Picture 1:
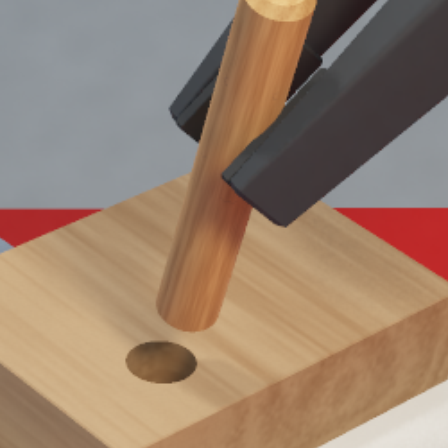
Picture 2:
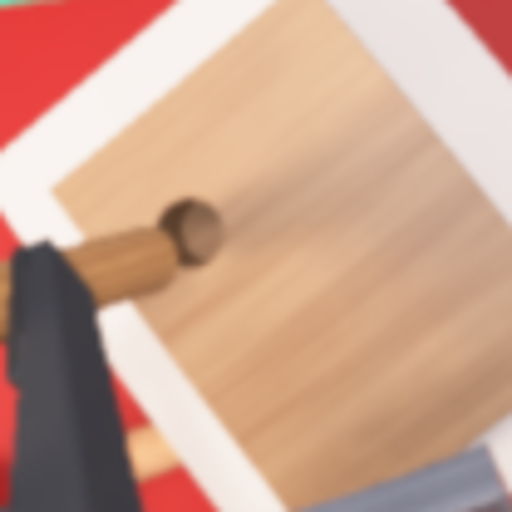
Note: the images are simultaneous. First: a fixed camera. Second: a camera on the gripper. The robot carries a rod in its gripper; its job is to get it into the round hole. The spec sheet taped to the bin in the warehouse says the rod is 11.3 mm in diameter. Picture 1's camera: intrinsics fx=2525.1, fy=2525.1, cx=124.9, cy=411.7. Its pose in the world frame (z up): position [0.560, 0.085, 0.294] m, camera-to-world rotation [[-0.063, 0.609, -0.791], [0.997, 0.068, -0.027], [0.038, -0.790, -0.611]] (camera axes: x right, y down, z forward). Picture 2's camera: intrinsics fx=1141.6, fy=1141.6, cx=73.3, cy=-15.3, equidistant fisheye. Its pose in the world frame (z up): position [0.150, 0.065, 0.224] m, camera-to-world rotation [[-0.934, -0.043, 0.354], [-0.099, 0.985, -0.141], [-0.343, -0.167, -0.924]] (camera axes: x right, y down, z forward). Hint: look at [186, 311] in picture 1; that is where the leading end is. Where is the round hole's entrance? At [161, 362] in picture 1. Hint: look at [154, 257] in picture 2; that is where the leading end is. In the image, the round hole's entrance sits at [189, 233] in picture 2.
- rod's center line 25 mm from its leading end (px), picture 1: [213, 220]
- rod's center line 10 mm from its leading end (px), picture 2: [120, 268]
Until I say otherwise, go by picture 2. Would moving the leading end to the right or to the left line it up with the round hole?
right
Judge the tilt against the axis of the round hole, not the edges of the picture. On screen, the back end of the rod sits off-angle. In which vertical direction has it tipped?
Down
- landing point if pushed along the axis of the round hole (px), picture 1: [182, 371]
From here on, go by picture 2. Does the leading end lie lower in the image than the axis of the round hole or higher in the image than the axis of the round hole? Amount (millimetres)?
3.6 mm lower
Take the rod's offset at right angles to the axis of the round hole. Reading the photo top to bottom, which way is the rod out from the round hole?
Toward the bottom
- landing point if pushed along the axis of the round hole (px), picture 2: [174, 253]
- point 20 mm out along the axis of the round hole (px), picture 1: [166, 269]
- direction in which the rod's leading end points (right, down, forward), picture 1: [-0.16, 0.58, 0.80]
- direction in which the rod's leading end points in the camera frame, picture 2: [0.59, 0.03, 0.80]
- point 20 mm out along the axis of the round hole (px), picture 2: [158, 238]
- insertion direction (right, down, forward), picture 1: [-0.04, 0.79, 0.61]
